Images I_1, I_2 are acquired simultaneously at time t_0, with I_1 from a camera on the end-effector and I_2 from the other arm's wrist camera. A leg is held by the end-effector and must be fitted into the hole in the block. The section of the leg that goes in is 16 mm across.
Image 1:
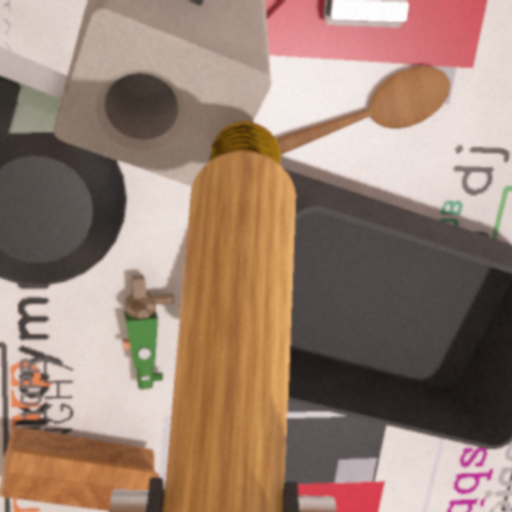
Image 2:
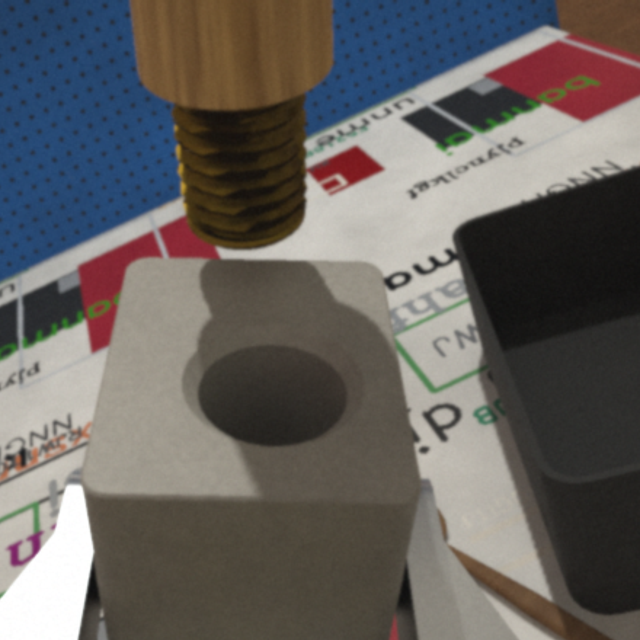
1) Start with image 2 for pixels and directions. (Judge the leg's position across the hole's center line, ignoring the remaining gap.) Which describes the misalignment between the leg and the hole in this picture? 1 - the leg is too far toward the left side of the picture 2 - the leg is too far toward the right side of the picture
1
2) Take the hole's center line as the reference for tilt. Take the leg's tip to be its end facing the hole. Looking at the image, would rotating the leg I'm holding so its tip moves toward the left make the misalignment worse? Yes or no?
No
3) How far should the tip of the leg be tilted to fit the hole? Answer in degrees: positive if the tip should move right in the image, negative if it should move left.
-4°
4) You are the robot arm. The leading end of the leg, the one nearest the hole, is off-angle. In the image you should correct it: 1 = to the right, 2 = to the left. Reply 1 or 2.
2
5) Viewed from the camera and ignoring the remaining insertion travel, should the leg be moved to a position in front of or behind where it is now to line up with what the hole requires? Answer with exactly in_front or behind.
in_front
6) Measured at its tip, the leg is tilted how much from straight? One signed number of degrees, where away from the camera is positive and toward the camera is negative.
+5°
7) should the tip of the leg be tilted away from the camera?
no
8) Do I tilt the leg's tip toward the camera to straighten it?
Yes.
